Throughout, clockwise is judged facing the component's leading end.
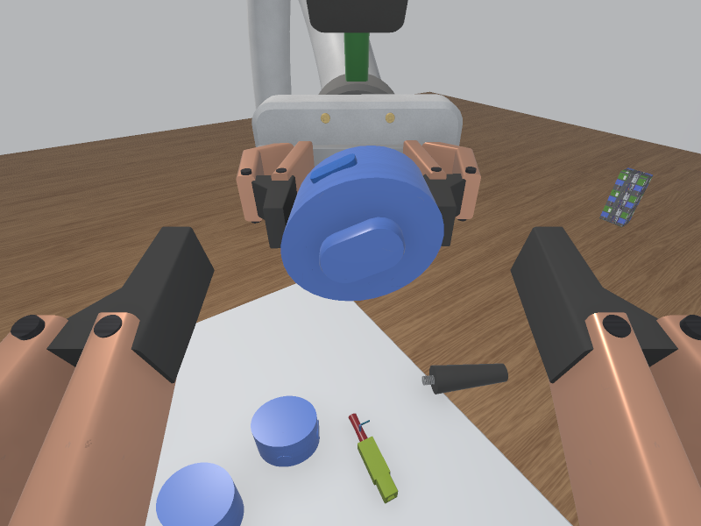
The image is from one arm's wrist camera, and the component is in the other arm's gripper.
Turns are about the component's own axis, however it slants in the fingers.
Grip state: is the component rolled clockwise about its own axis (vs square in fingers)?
no
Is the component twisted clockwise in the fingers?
no
